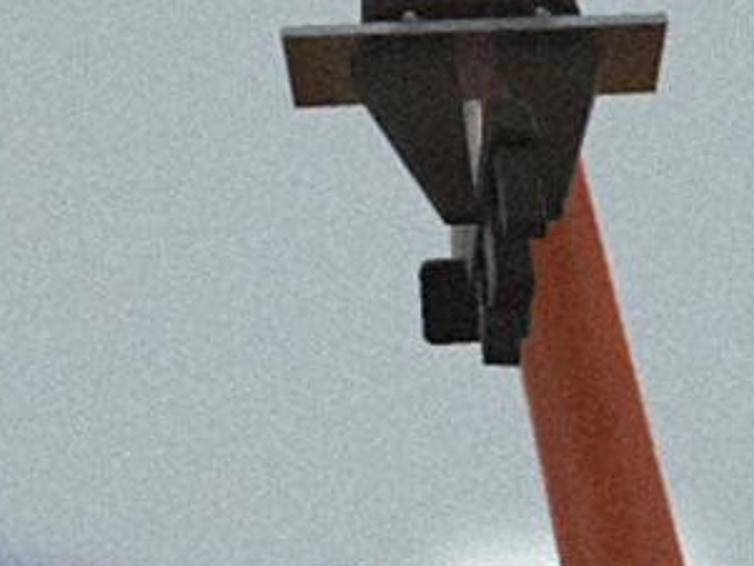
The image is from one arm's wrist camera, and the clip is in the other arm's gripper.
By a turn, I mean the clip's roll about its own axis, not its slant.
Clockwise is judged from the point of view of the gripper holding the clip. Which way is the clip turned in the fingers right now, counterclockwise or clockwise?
counterclockwise

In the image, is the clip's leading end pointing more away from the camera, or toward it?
toward

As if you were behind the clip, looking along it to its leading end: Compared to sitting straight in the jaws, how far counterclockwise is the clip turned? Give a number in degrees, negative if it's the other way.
+8

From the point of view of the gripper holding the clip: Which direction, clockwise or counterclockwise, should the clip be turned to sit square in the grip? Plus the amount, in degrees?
clockwise, 8°

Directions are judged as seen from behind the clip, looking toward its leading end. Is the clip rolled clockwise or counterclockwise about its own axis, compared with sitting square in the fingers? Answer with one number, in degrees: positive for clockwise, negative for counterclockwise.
-8
